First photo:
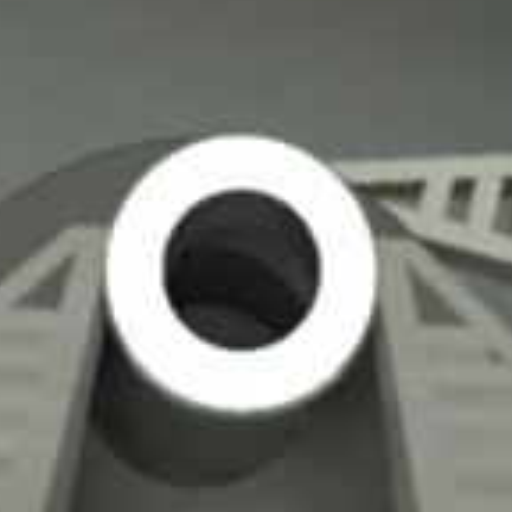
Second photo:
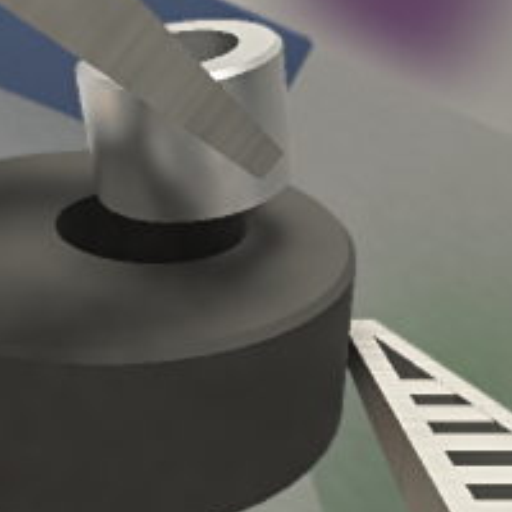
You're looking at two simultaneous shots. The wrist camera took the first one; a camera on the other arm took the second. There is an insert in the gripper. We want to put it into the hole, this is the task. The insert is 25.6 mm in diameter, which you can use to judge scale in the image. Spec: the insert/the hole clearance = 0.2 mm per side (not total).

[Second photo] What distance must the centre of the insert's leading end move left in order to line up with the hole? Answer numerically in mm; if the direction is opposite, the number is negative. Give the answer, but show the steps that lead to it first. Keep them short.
Leading end at x=193, y=176, hole at x=150, y=222
Gap along the axis ≈ 7.6 mm
Pushed straight in, it lands at x=192, y=230
Its miss has a component of 41.6 px right
Scale that way ≈ 7.46 px/mm
Offset = 41.6 / 7.46 = 5.6 mm
=> +5.6

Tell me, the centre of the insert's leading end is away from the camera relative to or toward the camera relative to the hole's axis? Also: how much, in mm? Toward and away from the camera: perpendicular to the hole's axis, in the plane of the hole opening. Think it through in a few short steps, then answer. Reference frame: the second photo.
The second photo: leading end at x=193, y=176, hole at x=150, y=222
The first photo: leading end at x=238, y=298, hole at x=199, y=360
Let g be the gap along the axis, d the offset away from the second photo's camera, and s the offset to the right in the second photo
s ≈ 5.6 mm
In the second photo it looks 6.1 mm out along the axis: 0.92 g + 0.39 d - 0.01 s = 6.1
In the first photo it looks 4.4 mm across the axis (right is positive): -0.89 d + 0.45 s = 4.4
Solving: g = 7.6 mm, d = -2.1 mm
=> Toward, 2.1 mm

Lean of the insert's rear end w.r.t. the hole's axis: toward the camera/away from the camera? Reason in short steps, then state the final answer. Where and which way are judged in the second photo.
If it were straight, the insert would be seen about 70° from end-on
It's seen about 66° from end-on
Its rear end leans 70 - 66 = 4° toward the camera, so its leading end points away from the camera
=> Toward

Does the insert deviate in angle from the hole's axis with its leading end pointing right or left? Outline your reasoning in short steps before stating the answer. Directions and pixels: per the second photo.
Leading end at x=193, y=176
10 mm back along its center line: x=184, y=104
If it were straight, that would be at x=196, y=102
The difference has a component of 12.0 px left
At about 7.92 px/mm, that's 12.0 / 7.92 = 1.5 mm
Its rear end leans asin(1.5 / 10) = 9° that way, so its leading end points right
=> Right

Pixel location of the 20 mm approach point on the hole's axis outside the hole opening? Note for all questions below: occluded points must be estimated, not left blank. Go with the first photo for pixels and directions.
x=196, y=300

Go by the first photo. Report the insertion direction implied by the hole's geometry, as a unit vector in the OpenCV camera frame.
[0.00, 0.52, 0.86]

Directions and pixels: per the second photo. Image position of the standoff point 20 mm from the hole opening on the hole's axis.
x=153, y=79

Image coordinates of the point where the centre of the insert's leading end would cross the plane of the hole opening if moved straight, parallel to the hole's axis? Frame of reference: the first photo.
x=237, y=321
